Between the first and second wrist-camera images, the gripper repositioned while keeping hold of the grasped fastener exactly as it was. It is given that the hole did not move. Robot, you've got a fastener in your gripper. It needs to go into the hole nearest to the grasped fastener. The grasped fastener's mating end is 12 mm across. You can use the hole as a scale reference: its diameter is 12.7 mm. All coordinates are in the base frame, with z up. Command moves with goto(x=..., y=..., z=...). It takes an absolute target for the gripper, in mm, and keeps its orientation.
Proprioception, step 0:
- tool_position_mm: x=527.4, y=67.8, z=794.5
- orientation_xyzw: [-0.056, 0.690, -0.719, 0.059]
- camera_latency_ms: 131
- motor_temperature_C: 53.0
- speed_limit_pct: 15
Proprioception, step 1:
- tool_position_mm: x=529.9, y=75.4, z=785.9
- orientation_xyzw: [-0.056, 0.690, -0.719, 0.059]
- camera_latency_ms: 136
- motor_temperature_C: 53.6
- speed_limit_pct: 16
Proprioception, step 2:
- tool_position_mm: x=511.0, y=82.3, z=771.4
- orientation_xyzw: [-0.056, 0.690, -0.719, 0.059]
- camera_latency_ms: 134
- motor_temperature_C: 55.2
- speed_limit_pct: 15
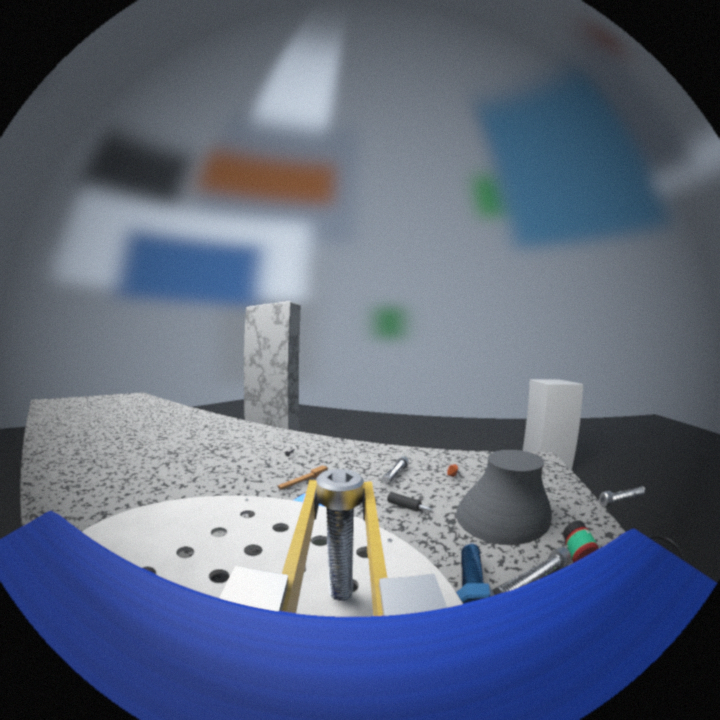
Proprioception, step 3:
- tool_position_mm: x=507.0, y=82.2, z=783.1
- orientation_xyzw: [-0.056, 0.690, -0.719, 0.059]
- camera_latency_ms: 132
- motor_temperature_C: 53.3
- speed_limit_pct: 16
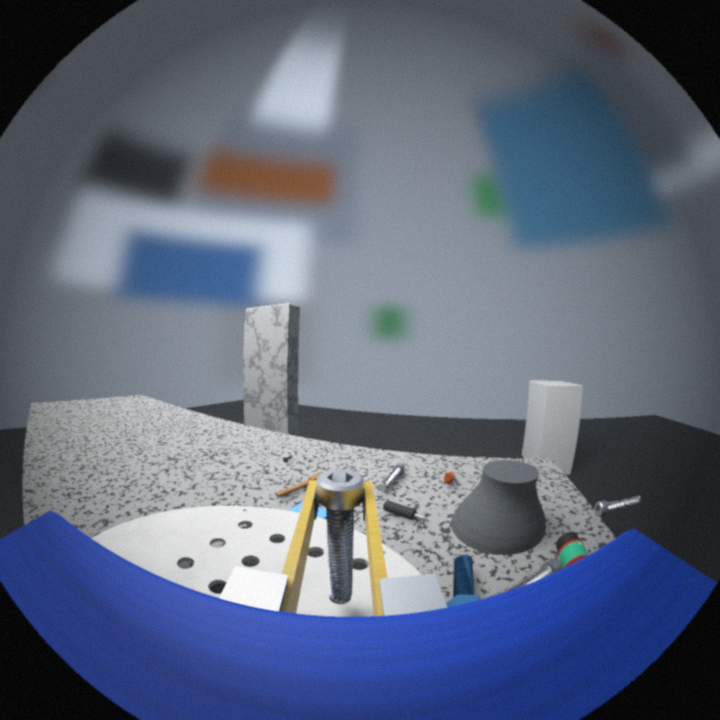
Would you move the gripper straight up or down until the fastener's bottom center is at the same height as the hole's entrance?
goto(x=507.0, y=82.2, z=769.7)
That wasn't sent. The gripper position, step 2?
x=511.0, y=82.3, z=771.4
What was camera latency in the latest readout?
132 ms
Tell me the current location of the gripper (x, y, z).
x=507.0, y=82.2, z=783.1
